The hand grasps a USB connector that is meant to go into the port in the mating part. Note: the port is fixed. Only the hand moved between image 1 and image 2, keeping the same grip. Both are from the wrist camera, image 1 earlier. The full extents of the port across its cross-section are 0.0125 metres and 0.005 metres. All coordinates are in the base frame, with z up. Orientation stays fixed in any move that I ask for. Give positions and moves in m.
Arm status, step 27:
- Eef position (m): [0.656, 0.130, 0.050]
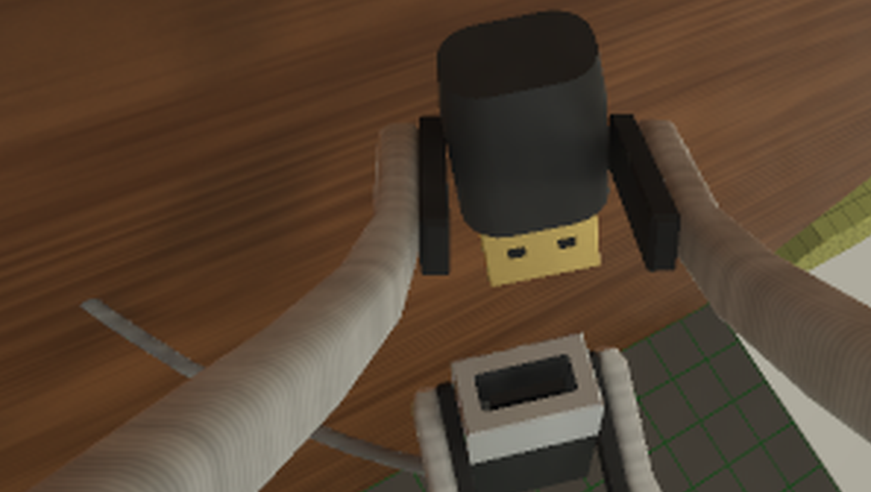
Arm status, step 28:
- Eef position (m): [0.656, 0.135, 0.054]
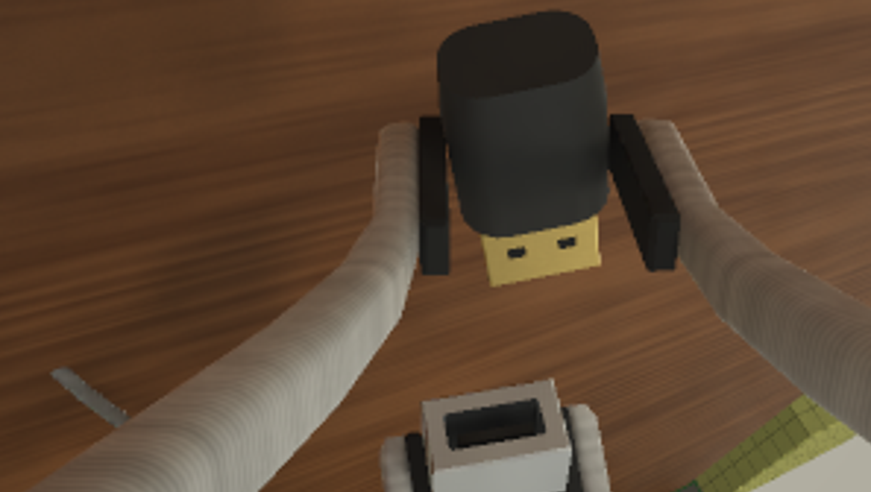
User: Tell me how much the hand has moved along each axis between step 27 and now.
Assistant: [0.000, 0.005, 0.004]
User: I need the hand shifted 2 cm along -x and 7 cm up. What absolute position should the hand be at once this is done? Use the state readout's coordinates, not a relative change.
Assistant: [0.636, 0.135, 0.124]
